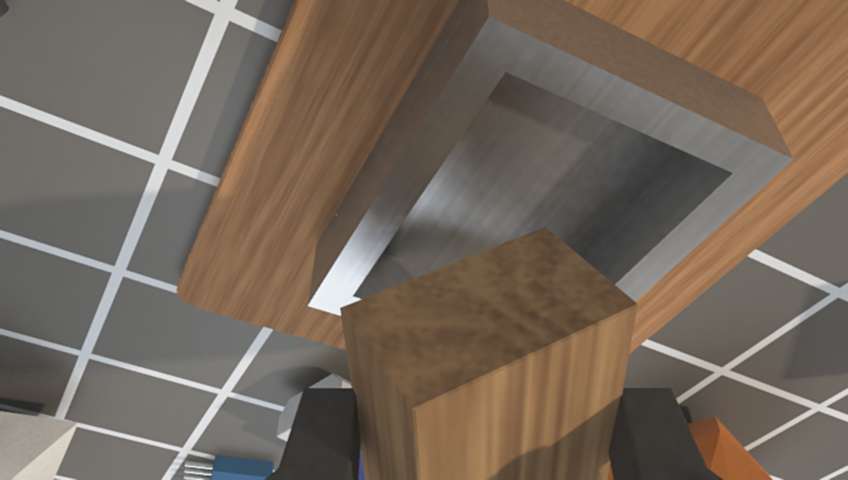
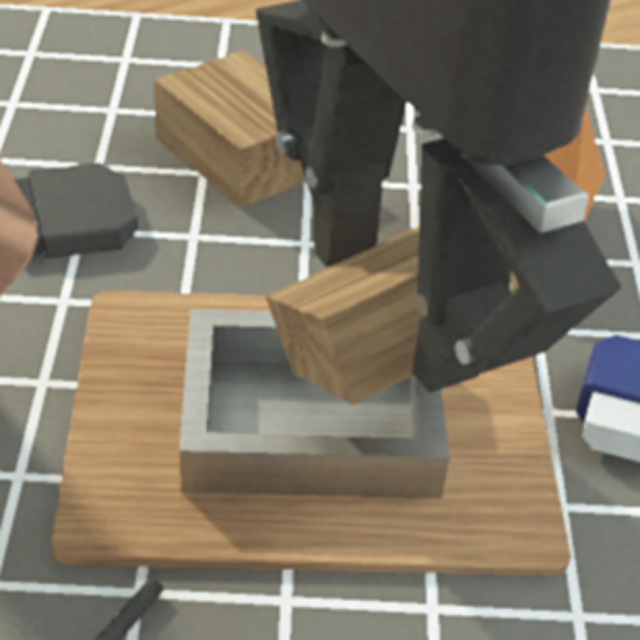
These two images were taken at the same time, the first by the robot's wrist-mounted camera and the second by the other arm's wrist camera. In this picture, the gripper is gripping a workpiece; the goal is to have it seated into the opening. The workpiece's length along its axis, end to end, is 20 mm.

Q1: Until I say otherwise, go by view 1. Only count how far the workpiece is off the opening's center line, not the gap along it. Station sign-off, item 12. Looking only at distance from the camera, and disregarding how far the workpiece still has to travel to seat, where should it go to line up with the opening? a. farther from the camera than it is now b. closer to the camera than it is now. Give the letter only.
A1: b
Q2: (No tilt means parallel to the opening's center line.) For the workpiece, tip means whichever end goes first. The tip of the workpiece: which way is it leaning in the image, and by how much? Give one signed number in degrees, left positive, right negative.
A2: 30°
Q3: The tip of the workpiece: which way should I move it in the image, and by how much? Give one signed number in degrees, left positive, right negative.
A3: -30°
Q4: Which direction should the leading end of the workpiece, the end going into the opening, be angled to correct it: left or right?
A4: right
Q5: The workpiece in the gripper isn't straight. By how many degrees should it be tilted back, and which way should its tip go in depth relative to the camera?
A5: 7°, tip toward the camera
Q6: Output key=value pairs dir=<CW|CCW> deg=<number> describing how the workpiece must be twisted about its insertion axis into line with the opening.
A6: dir=CW deg=27
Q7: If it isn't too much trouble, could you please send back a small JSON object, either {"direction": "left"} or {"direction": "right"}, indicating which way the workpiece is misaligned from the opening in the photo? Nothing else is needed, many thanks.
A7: {"direction": "left"}
